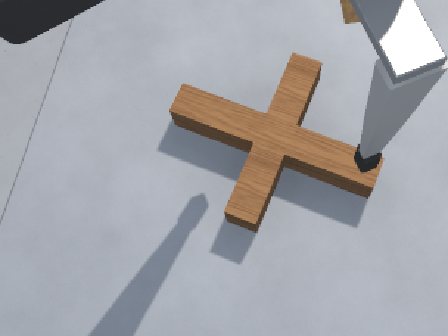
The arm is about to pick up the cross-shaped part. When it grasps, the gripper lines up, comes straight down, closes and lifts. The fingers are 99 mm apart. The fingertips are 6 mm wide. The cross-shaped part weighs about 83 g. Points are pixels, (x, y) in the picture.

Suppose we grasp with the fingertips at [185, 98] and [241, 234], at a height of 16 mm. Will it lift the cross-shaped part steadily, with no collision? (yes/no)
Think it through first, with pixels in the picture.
Way in: a finger hits the cross-shaped part at [188, 88].
Answer: no
